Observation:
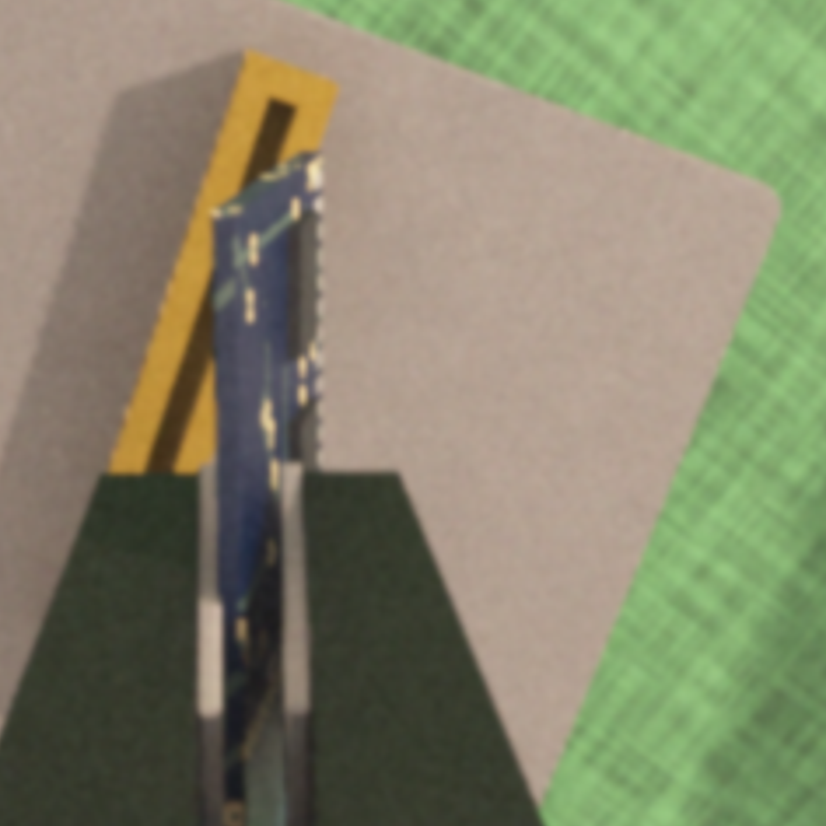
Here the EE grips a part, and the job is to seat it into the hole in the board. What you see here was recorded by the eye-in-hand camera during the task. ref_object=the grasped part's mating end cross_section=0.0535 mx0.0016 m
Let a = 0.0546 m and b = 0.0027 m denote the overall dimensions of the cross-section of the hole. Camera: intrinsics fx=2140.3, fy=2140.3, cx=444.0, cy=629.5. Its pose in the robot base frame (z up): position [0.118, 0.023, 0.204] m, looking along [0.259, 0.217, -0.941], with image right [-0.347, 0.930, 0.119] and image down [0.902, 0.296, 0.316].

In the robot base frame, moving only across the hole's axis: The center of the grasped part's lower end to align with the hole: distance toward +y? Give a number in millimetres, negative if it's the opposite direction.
-10.2
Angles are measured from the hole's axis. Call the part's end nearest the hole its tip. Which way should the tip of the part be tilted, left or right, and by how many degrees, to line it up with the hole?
Left, 11 degrees
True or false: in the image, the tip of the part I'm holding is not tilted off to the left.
True
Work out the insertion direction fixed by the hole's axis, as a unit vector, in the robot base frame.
[0.00, 0.00, -1.00]
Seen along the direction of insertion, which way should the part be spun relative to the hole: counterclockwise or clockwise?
It should be spun clockwise.
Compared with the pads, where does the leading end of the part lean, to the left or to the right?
right
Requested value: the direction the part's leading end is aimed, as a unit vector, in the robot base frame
[-0.05, 0.18, -0.98]
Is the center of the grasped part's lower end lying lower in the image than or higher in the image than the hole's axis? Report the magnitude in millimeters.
lower, 2.8 mm
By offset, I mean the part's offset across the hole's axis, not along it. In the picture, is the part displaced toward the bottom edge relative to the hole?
Yes
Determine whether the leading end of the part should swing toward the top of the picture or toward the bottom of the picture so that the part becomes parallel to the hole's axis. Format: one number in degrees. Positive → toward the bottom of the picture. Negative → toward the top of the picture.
-1
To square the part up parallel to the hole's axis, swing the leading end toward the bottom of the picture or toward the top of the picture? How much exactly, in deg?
up, 1°
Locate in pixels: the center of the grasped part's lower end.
[312, 486]
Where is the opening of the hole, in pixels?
[186, 388]
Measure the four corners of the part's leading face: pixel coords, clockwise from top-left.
[301, 159], [321, 159], [323, 785], [304, 784]
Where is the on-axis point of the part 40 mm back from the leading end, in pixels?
[233, 636]
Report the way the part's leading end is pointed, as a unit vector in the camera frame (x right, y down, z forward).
[0.07, -0.30, 0.95]
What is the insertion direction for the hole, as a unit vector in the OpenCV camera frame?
[-0.12, -0.32, 0.94]
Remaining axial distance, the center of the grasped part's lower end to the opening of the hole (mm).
Unclear from nearly end-on: about 9 to 30 mm. A side view would settle it.
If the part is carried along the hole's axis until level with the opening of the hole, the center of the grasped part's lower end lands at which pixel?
[295, 415]
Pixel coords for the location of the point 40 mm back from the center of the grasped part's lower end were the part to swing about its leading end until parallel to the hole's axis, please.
[351, 645]
